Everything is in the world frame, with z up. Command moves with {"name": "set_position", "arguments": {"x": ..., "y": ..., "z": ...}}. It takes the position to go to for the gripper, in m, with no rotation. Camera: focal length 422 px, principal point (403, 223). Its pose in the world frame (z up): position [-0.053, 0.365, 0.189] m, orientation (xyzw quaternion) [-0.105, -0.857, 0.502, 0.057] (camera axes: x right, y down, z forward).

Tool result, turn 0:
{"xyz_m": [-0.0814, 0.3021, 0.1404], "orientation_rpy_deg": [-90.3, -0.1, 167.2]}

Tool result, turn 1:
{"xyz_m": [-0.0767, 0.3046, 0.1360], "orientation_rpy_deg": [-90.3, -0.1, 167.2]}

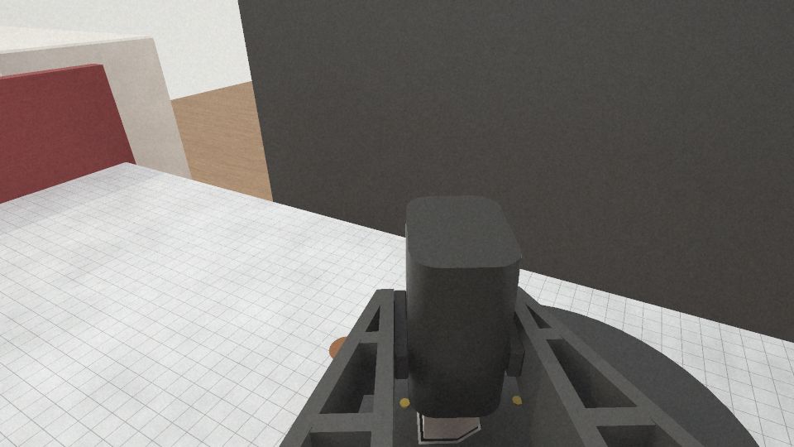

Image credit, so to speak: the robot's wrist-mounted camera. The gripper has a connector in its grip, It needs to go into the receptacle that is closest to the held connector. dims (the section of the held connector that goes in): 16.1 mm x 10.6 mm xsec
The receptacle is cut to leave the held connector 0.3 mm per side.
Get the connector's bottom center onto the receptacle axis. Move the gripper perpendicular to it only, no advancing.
{"name": "set_position", "arguments": {"x": -0.0764, "y": 0.3045, "z": 0.1360}}

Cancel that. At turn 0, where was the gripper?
[-0.0814, 0.3021, 0.1404]

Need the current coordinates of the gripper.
[-0.0767, 0.3046, 0.1360]
